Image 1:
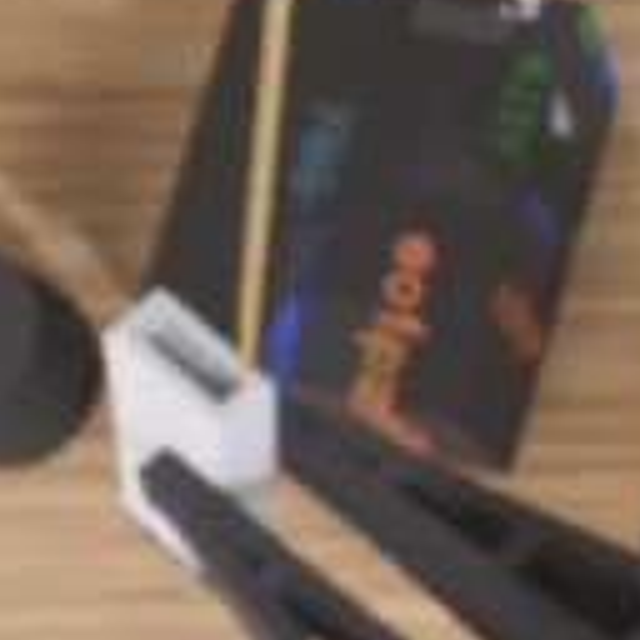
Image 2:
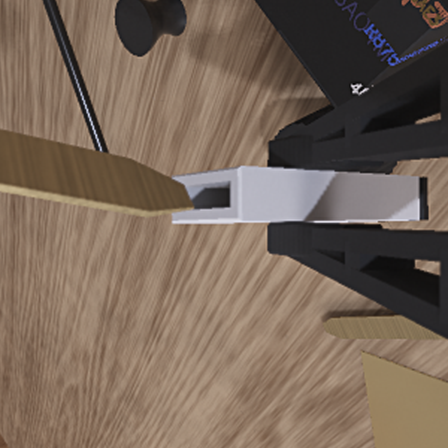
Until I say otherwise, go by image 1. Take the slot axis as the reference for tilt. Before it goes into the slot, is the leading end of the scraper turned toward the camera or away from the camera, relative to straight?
toward

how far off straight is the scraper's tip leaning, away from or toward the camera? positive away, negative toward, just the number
-9°

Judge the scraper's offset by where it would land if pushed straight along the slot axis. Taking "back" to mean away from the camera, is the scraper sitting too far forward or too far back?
too far forward

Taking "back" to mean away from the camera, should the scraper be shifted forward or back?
back

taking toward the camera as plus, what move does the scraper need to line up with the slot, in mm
-7.2 mm

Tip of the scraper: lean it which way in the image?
Right

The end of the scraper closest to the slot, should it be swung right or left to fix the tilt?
It should be swung right.

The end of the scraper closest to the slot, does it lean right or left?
It leans left.

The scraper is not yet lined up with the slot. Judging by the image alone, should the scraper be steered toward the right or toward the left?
Toward the left

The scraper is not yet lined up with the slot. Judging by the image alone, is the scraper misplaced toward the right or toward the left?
Toward the right

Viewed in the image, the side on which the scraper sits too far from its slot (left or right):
Right

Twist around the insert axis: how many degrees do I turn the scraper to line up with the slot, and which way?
47°, counterclockwise

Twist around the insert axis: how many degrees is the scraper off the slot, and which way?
47°, clockwise

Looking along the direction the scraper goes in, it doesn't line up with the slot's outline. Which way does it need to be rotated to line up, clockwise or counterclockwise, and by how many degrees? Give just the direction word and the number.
counterclockwise 47
